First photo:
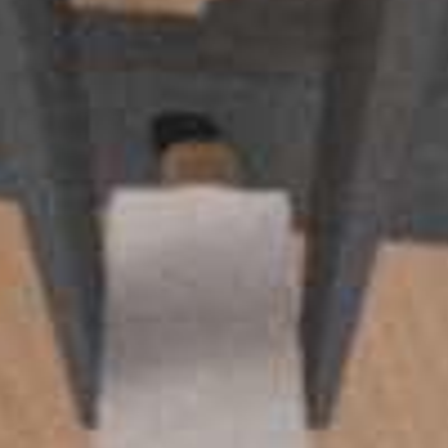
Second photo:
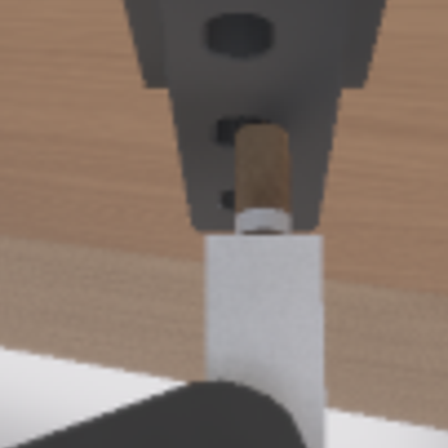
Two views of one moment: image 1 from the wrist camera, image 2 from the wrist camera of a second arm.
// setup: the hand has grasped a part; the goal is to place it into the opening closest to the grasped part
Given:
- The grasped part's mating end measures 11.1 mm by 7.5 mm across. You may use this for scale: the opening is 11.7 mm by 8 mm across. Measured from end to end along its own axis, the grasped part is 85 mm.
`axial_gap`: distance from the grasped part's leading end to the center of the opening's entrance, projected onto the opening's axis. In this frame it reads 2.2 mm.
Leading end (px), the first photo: (200, 164)
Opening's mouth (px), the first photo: (185, 139)
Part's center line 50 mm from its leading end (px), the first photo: (201, 368)
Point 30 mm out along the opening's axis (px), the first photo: (162, 249)
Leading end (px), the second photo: (261, 141)
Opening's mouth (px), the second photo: (241, 133)
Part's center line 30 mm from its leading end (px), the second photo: (263, 348)
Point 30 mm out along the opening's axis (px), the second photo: (241, 342)
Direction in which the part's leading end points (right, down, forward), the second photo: [-0.01, -0.96, 0.29]
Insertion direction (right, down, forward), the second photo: [0.00, -0.98, 0.19]
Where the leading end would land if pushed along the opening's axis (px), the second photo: (261, 126)
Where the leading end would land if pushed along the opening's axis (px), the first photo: (201, 157)

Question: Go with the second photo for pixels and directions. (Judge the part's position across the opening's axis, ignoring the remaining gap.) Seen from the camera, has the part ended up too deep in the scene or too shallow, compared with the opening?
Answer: Too shallow

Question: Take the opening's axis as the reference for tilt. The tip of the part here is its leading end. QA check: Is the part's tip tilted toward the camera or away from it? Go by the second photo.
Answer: The tip is tilted 6° away from the camera.

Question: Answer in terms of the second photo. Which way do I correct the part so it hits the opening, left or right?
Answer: left

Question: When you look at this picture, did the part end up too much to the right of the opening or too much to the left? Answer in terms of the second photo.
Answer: right

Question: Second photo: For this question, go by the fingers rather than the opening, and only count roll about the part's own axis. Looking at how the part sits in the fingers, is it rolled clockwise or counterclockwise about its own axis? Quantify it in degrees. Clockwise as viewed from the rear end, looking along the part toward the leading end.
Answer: 0 degrees
